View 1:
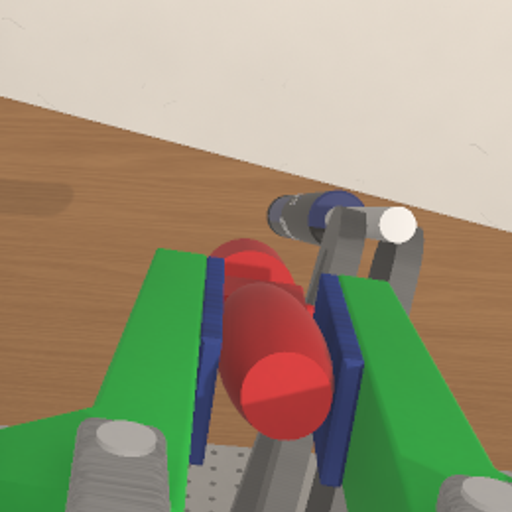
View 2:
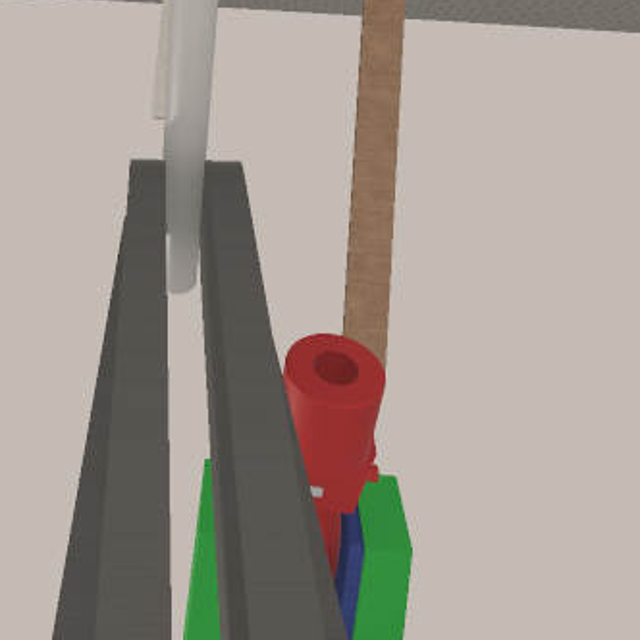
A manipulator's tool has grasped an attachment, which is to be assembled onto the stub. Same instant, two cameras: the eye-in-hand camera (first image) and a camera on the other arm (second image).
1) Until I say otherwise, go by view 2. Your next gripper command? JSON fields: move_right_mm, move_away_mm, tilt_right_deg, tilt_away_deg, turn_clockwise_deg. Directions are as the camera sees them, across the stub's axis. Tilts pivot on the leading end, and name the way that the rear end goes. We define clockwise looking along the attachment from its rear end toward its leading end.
{"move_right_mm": -24.1, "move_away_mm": 10.6, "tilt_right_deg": 1, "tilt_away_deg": 7, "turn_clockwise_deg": 0}
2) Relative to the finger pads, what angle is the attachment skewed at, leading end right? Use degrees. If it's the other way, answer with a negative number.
2
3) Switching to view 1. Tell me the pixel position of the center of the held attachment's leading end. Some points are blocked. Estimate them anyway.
[243, 280]
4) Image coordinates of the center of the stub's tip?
[397, 224]
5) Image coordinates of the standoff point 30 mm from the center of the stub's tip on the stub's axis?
[448, 228]
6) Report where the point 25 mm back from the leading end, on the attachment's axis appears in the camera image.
[257, 316]
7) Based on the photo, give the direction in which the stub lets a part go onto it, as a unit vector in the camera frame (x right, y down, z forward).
[0.03, 0.04, 1.00]
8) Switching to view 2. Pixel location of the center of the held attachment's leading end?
[335, 367]
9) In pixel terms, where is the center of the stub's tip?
[176, 279]
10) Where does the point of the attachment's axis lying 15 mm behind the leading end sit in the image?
[319, 446]
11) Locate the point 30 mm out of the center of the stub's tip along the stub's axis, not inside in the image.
[169, 407]
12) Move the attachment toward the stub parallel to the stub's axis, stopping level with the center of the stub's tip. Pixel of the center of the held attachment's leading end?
[336, 363]
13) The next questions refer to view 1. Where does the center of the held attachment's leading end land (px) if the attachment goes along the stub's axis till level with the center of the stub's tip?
[243, 280]
